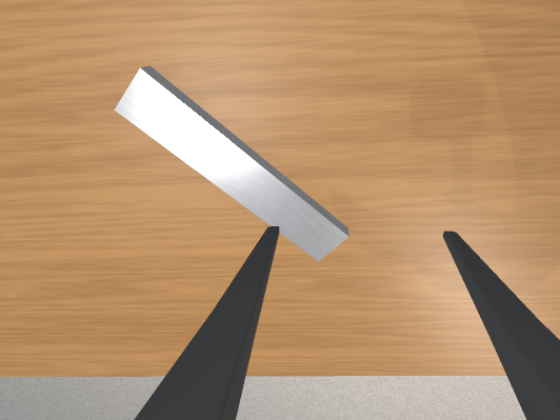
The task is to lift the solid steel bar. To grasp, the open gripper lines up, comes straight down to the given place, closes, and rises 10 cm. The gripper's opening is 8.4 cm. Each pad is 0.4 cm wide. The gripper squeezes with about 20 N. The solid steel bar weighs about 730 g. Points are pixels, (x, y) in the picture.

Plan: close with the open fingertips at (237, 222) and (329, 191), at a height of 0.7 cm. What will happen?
It swings in the fingers, since they grip too far from its center of mass.
